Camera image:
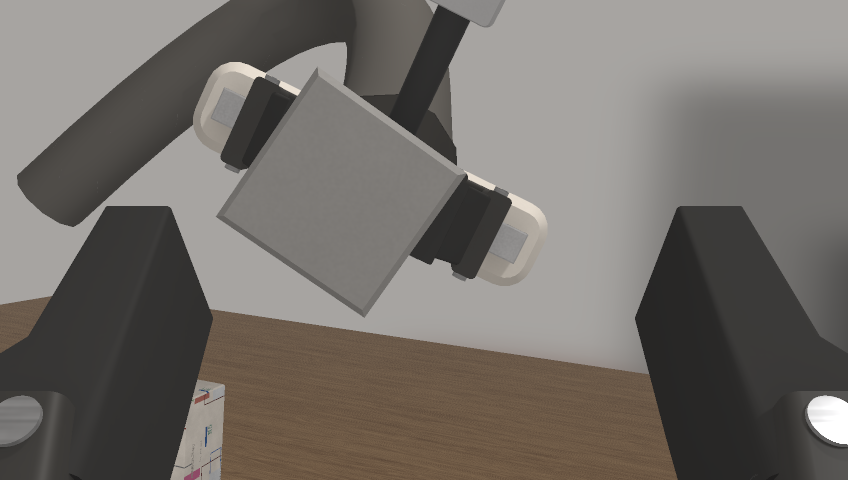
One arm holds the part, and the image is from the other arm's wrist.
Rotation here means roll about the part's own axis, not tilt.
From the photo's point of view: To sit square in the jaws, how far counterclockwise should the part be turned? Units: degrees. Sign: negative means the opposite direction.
9
